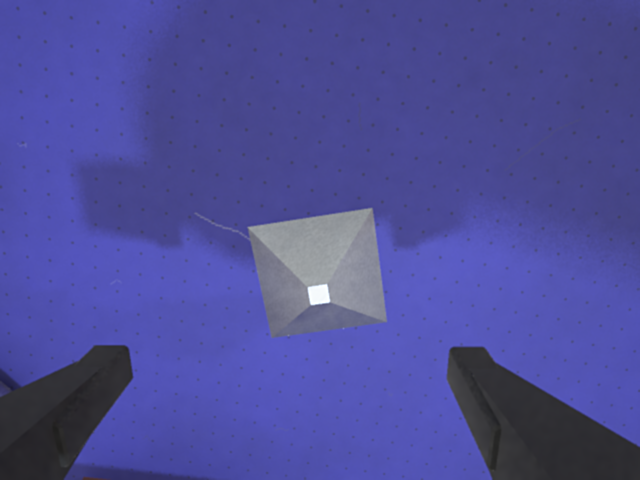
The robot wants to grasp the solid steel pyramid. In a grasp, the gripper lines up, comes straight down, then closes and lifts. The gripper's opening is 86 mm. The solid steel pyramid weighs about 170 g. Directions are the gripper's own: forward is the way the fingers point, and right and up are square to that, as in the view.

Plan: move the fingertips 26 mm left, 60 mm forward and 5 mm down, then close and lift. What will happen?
A finger hits the solid steel pyramid on the way in.

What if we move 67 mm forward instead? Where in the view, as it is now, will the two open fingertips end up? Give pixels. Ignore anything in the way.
(202, 274) and (402, 274)

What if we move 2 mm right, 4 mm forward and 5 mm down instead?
(145, 369) and (447, 370)

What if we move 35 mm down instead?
(147, 465) and (437, 467)

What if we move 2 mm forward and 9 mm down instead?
(139, 388) and (442, 389)
